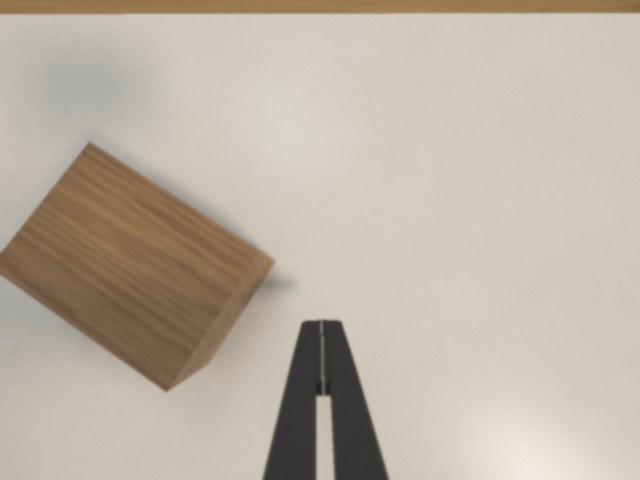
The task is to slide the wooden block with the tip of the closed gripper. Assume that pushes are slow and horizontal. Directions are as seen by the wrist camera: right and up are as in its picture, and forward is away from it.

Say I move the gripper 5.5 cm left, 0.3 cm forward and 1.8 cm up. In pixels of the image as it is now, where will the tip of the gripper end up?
(200, 283)

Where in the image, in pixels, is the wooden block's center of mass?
(154, 263)

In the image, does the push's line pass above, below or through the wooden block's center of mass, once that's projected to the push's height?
Through it

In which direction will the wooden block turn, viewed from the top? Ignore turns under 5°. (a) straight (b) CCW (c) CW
a
